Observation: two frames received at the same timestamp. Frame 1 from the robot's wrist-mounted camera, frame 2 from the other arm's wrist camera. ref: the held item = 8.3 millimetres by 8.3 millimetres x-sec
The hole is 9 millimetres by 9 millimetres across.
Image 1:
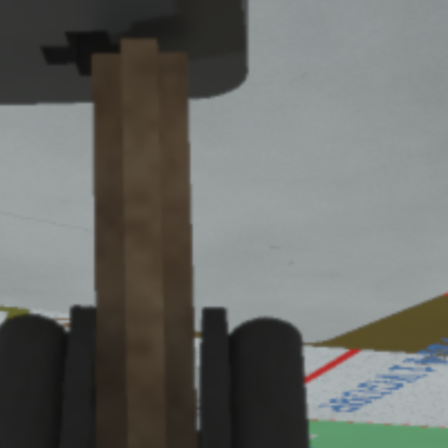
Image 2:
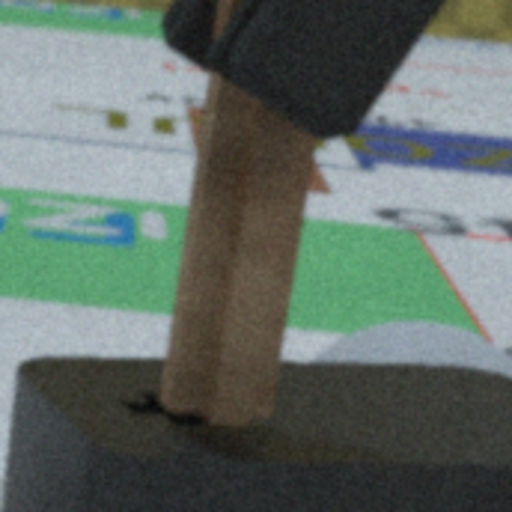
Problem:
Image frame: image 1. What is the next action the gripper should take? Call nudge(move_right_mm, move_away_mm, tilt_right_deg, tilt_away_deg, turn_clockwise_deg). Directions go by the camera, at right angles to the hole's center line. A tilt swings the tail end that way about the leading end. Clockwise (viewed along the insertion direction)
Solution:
nudge(-4.2, 1.9, -2, 1, -6)
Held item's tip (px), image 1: (139, 61)
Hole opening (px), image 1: (93, 54)
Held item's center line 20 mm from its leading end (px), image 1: (144, 279)
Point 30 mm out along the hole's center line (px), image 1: (84, 381)
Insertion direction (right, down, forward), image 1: [0.02, -0.98, 0.20]
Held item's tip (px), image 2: (214, 407)
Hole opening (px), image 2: (177, 408)
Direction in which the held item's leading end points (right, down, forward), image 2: [-0.09, 0.94, 0.31]
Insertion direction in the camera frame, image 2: [-0.08, 0.96, 0.28]
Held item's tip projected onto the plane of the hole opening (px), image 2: (212, 425)
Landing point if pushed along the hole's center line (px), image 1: (140, 46)
